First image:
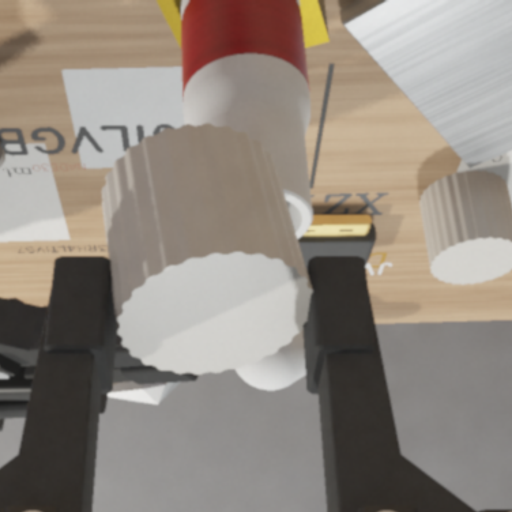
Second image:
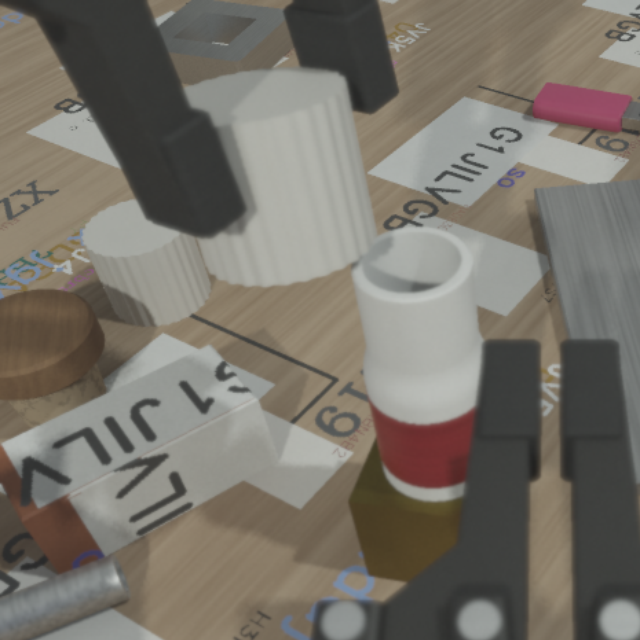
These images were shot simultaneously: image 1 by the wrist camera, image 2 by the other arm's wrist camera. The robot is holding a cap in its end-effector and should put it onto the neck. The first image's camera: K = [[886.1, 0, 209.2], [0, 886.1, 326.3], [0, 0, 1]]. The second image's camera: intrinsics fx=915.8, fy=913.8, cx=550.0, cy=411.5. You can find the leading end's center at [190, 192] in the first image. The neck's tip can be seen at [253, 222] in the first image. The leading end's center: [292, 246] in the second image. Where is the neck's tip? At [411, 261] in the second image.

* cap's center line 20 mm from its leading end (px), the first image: [211, 293]
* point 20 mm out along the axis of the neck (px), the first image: [260, 326]
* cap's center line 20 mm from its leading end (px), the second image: [260, 124]
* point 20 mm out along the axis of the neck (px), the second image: [396, 155]
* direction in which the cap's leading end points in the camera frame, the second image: [0.08, 0.81, 0.59]
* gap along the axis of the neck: 4.4 mm
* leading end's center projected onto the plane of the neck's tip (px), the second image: [298, 267]
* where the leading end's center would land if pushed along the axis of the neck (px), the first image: [190, 169]

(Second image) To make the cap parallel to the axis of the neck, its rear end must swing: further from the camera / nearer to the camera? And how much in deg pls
nearer, 12°

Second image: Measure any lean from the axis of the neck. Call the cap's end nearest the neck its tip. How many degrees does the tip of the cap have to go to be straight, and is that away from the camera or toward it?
12°, away from the camera

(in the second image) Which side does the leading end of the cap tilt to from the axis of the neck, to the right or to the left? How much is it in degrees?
right, 1°

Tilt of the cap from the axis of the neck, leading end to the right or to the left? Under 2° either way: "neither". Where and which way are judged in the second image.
neither

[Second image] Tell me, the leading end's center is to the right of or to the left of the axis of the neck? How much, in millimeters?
left, 18.5 mm

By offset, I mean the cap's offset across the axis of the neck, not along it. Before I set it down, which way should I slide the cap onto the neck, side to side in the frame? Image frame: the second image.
Right

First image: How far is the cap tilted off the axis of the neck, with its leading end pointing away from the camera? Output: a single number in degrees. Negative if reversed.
+9

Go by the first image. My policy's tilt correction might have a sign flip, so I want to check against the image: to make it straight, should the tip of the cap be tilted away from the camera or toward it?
The tip should be tilted toward the camera.
